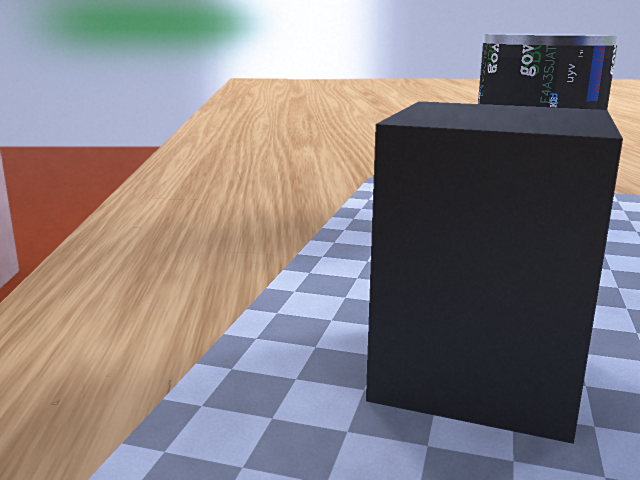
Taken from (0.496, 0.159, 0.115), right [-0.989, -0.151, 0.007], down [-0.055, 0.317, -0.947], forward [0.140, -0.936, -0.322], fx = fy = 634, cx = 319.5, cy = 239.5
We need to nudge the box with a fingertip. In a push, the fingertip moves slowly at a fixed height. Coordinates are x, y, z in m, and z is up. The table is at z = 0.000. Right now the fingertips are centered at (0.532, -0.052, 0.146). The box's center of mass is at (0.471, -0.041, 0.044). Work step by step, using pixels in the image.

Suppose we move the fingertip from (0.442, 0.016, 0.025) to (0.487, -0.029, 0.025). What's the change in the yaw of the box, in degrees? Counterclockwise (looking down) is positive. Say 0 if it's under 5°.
Center of mass: (487, 254)
Path: (623, 415) to (434, 320)
Looking along the push, its line passes 0.019 m left of the center of mass.
Pushing on the left turns it clockwise.
Answer: -17
